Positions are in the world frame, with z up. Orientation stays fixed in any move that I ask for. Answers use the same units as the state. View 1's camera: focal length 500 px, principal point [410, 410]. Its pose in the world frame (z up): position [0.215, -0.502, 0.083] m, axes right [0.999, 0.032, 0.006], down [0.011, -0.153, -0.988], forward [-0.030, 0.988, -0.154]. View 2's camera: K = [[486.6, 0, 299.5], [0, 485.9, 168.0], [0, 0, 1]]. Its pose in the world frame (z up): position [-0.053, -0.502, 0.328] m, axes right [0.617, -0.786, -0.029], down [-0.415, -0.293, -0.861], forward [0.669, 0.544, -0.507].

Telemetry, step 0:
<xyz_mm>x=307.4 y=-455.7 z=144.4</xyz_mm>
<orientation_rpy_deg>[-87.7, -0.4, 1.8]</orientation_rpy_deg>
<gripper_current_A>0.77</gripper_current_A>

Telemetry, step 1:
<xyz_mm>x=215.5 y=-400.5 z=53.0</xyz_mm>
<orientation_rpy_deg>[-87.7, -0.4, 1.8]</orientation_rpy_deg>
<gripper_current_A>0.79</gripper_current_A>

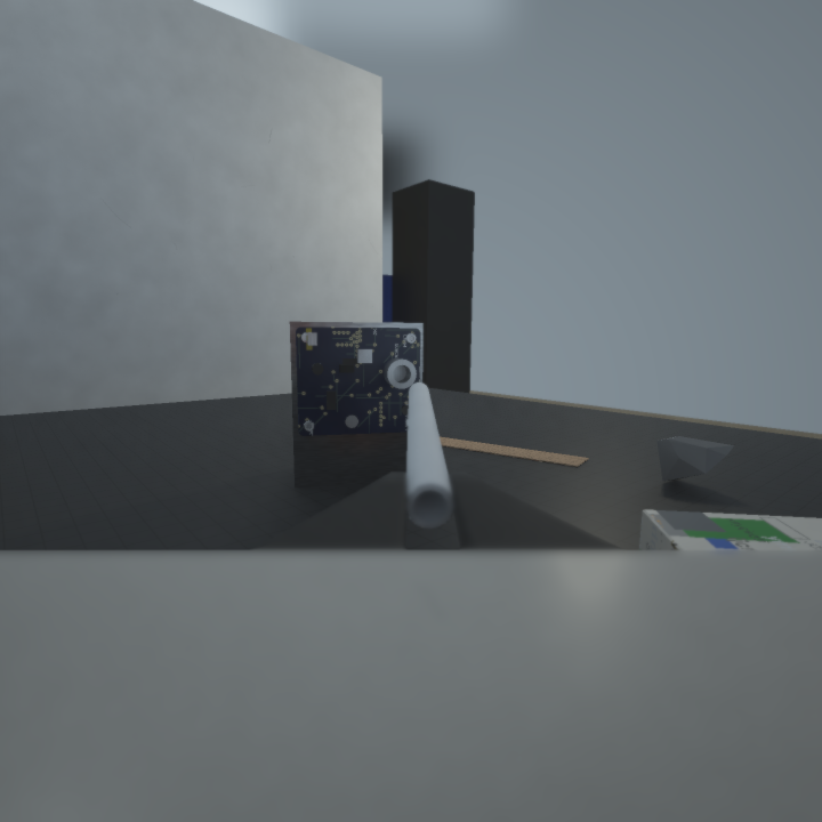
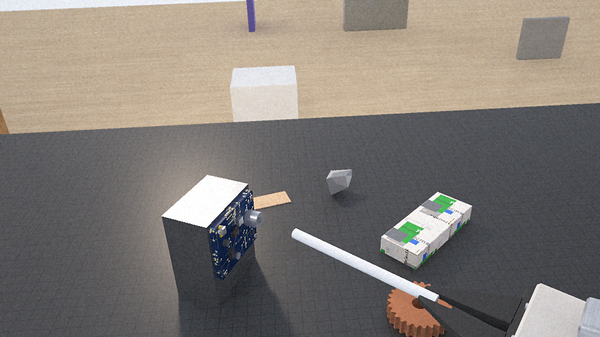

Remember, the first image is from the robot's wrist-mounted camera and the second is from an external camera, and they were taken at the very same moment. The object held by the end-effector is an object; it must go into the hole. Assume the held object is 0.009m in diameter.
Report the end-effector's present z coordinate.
53.0 mm

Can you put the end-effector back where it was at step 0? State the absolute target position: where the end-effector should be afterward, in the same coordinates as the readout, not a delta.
x=307.4 y=-455.7 z=144.4

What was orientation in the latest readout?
[-87.7, -0.4, 1.8]

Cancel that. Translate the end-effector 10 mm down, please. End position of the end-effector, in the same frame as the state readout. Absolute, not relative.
x=215.5 y=-400.5 z=43.0
